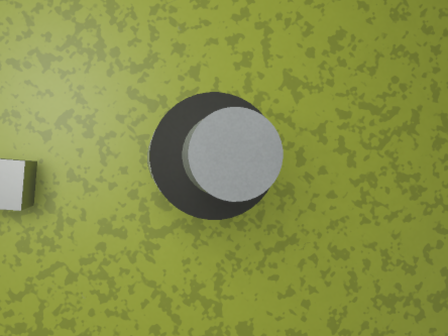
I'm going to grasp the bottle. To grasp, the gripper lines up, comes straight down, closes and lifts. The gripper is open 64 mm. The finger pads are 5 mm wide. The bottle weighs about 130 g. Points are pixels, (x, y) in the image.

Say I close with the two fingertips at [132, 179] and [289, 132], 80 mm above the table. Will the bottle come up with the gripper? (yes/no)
yes
